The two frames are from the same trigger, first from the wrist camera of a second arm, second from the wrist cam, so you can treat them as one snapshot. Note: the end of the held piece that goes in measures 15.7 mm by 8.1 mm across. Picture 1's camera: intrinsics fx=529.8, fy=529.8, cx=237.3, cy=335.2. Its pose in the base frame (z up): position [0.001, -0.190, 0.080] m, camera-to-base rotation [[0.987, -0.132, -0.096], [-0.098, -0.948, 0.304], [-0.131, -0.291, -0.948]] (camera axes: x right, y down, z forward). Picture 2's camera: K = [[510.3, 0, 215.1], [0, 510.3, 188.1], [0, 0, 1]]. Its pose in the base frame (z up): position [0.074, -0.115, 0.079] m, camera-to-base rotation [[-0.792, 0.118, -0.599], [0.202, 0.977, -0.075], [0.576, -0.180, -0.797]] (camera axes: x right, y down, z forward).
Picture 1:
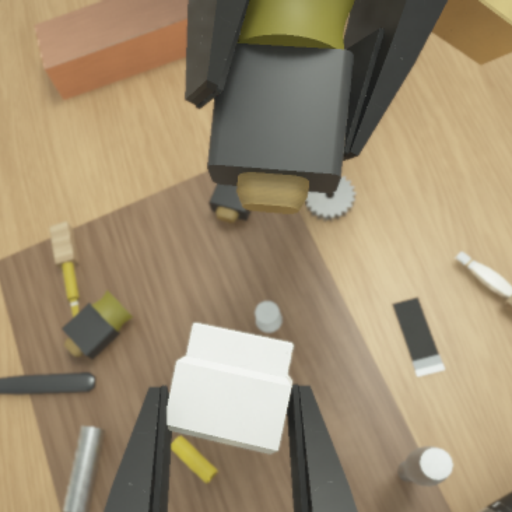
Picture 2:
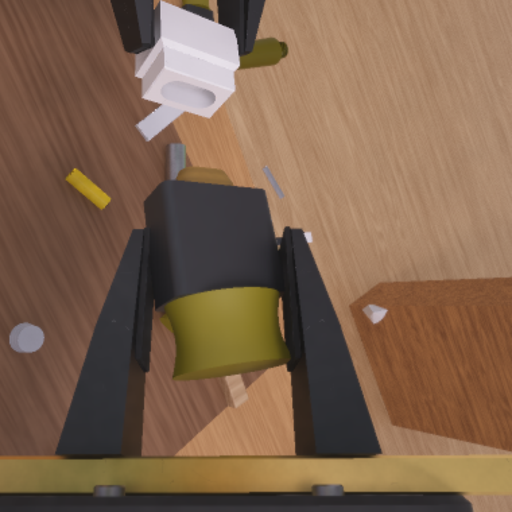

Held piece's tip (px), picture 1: (270, 209)
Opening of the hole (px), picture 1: (246, 333)
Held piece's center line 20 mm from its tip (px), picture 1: (279, 118)
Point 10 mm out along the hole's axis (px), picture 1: (255, 290)
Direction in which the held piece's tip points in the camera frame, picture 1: [-0.10, 0.99, -0.01]
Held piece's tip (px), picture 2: (201, 173)
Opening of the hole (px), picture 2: (188, 95)
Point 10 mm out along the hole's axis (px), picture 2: (190, 124)
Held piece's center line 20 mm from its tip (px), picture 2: (214, 249)
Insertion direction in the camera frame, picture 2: [-0.07, -0.88, 0.48]
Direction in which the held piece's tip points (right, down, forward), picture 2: [-0.16, -0.89, 0.42]
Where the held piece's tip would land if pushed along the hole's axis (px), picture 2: (196, 86)
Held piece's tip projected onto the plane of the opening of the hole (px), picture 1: (244, 333)

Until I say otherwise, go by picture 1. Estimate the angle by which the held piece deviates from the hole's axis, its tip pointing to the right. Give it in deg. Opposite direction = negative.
6

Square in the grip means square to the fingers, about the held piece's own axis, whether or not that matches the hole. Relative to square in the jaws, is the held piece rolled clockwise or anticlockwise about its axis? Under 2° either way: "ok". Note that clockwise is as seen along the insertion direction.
Clockwise

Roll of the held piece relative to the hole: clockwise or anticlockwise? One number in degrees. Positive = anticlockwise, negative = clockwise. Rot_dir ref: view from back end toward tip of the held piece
2

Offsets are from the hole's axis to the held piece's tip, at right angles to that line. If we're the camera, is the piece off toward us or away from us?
toward us

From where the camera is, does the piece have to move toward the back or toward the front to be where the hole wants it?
back
